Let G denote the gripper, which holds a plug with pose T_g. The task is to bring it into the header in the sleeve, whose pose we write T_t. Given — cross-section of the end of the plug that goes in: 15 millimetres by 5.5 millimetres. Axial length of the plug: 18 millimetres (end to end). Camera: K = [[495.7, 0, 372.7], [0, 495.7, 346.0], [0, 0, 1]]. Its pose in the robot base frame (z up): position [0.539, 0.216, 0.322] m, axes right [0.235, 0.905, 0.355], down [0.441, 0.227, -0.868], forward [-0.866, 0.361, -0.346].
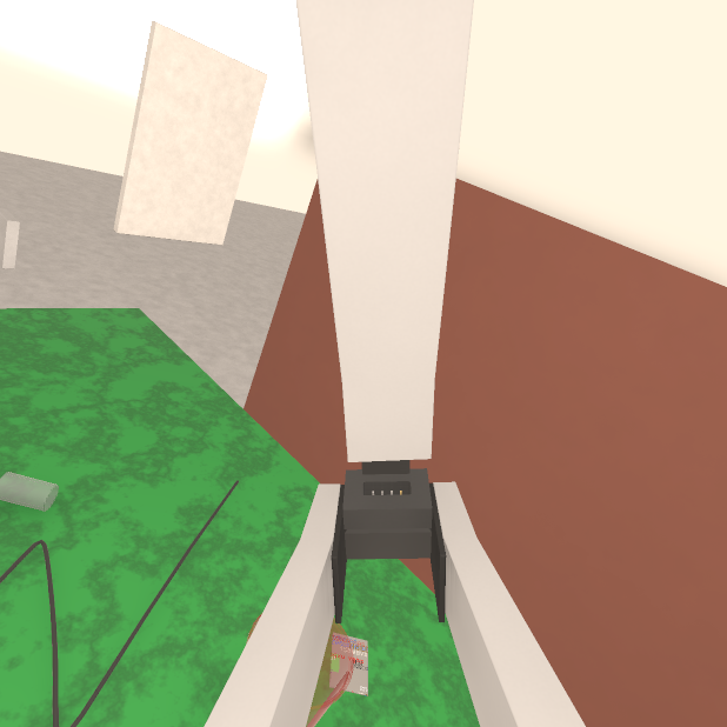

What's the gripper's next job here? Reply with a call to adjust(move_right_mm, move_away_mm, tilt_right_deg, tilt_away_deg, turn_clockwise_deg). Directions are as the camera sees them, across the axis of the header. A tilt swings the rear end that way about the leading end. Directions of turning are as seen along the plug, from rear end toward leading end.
adjust(0.1, 0.0, 0, 0, 0)

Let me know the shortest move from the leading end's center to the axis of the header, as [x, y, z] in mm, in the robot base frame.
[0.0, 0.1, 0.1]

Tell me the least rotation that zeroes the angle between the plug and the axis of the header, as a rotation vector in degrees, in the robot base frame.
[0, 0, 0]

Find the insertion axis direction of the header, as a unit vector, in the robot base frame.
[0.00, 0.39, -0.92]
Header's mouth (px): [386, 488]
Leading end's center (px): [386, 468]
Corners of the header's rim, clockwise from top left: [363, 482], [410, 481], [411, 494], [362, 495]
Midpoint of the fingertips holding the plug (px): [387, 432]
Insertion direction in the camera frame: [0.03, 0.89, 0.46]
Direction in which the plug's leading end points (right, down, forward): [0.03, 0.89, 0.46]
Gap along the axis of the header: 0.81 cm
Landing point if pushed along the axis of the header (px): [386, 488]
